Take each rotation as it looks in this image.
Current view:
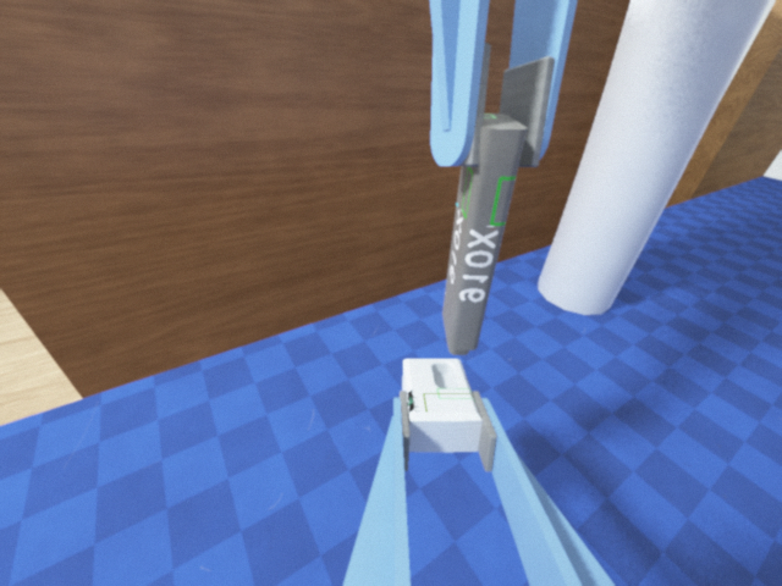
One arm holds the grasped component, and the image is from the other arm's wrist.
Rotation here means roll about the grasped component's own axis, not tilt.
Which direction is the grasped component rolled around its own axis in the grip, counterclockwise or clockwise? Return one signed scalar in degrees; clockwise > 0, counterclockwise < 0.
26
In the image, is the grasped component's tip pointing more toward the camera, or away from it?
Away
